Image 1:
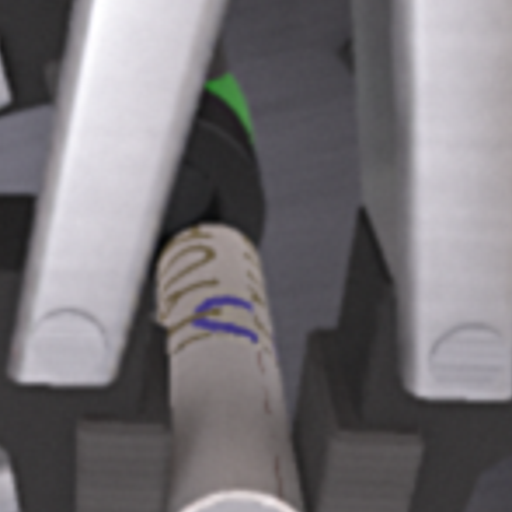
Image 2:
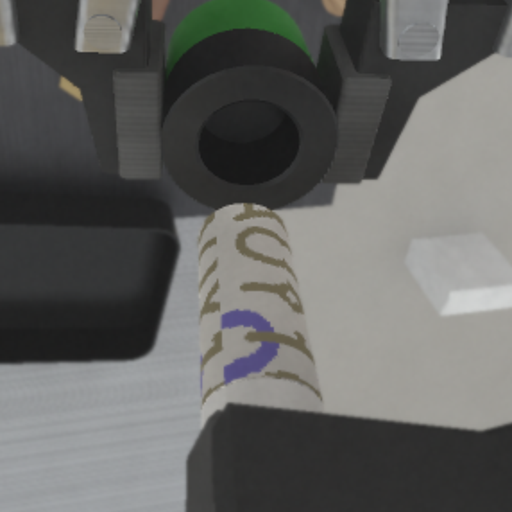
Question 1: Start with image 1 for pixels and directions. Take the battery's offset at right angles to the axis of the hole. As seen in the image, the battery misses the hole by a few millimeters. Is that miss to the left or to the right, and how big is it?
To the right, 4.8 mm

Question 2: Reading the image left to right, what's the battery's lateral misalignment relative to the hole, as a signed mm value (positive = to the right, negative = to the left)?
+4.8 mm

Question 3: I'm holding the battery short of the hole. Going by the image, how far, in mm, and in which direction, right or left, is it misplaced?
4.8 mm, right

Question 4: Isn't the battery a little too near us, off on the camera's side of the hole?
No

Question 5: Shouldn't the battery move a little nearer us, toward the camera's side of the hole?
Yes

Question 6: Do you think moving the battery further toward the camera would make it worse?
No
